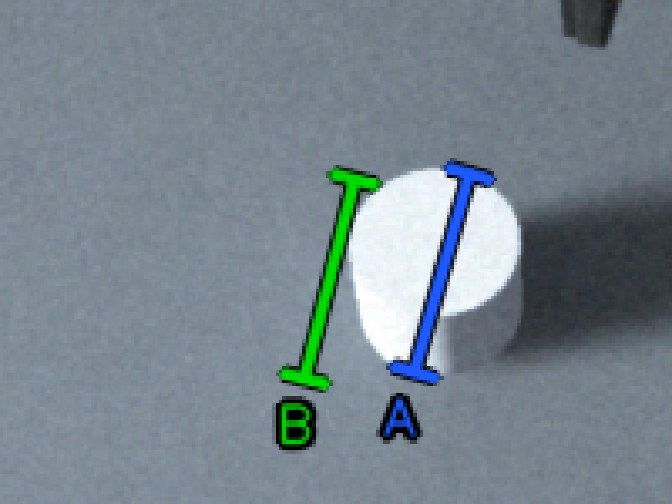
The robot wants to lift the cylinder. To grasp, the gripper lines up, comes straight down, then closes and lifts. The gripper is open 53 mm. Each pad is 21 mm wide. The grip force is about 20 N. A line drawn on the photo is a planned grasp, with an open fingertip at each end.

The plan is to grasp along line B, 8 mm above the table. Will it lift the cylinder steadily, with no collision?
No.
